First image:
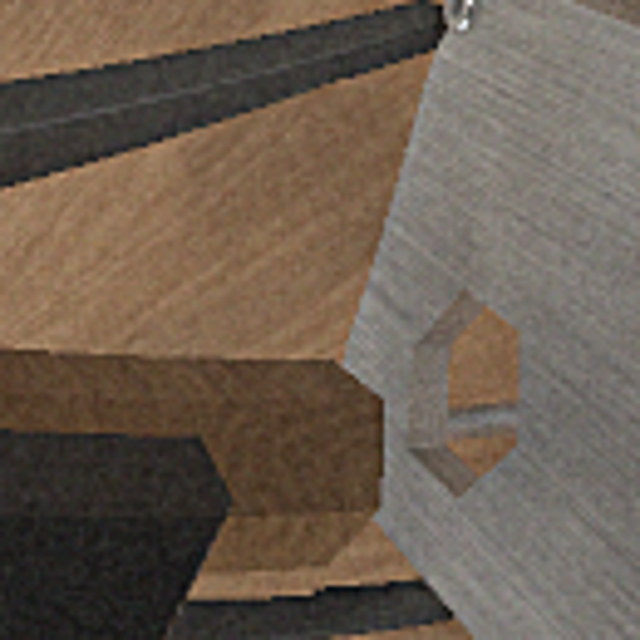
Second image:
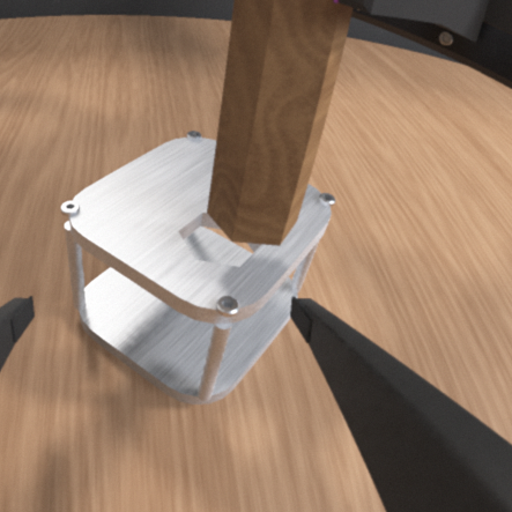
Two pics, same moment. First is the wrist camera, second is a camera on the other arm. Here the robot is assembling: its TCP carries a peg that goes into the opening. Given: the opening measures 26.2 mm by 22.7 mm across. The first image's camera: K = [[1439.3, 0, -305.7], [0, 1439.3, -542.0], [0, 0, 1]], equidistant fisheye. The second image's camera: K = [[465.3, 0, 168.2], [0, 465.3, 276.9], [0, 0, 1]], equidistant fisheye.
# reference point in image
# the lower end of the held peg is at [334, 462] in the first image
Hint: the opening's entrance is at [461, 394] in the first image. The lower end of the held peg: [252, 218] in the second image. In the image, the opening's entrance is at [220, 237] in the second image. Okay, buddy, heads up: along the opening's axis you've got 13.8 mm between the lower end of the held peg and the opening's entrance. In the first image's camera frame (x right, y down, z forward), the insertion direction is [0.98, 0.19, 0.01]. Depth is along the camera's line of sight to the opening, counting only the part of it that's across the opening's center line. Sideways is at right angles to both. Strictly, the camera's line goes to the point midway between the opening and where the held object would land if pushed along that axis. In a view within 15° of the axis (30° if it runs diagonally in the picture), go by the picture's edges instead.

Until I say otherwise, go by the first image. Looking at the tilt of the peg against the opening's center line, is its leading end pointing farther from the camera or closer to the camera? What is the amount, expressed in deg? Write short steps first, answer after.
If it were straight, the peg would be seen about 59° from end-on
It's seen about 59° from end-on
Its back end leans 59 - 59 = 0°
Answer: 0°
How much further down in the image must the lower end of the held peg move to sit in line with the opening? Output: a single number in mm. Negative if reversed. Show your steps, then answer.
Leading end at [334, 462], opening at [461, 394]
Gap along the axis ≈ 13.8 mm
Pushed straight in, it lands at [431, 455]
Its miss has a component of 59.3 px down in the image
Scale that way ≈ 8.02 px/mm
Offset = 59.3 / 8.02 = 7.4 mm
Answer: -7.4
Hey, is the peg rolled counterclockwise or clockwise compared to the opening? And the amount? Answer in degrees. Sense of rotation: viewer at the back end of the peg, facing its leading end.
6° counterclockwise
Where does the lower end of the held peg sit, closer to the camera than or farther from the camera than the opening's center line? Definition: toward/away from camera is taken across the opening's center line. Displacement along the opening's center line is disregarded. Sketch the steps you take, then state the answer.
The first image: leading end at [334, 462], opening at [461, 394]
The second image: leading end at [252, 218], opening at [220, 237]
Let g be the gap along the axis, d the offset away from the first image's camera, and s the offset downward in the first image
s ≈ 7.4 mm
In the first image it looks 14.5 mm out along the axis: 0.81 g + 0.58 d - 0.01 s = 14.5
In the second image it looks 7.1 mm out along the axis: 0.76 g - 0.65 d + 0.04 s = 7.1
Solving: g = 13.9 mm, d = 5.8 mm
Answer: farther
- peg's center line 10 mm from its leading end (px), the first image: [258, 464]
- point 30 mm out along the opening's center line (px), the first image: [238, 403]
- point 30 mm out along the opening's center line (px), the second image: [235, 154]
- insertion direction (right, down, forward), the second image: [-0.07, 0.69, 0.72]
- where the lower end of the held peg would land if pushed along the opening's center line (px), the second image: [243, 254]
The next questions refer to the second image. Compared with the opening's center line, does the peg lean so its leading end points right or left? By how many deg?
1° right
